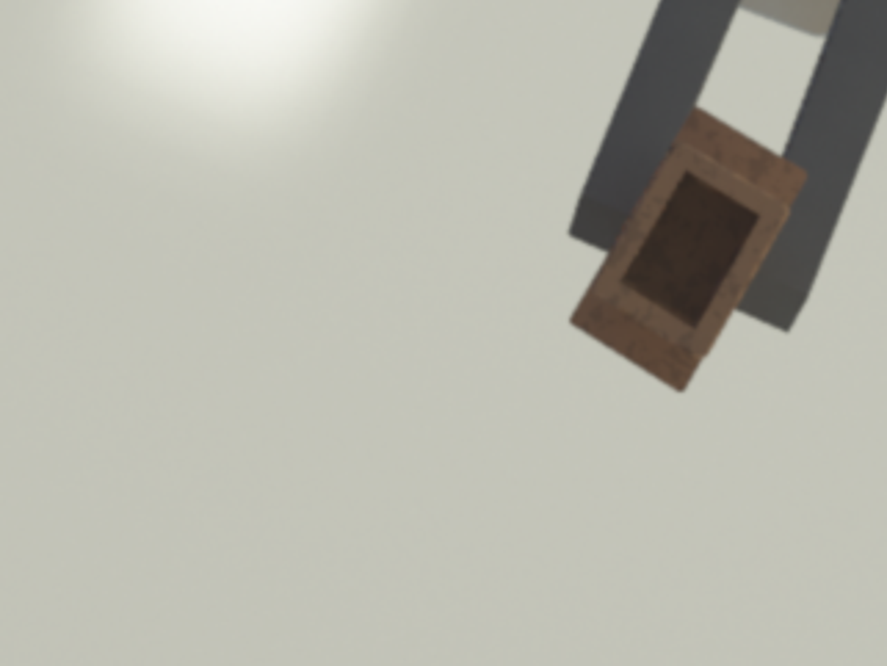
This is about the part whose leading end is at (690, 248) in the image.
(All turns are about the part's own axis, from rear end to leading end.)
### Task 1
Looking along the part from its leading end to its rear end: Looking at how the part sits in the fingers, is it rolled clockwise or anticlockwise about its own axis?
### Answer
Clockwise
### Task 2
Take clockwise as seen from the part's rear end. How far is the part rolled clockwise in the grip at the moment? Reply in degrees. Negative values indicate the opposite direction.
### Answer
-8
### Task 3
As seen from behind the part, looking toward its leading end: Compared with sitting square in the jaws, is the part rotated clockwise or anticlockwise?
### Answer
Anticlockwise
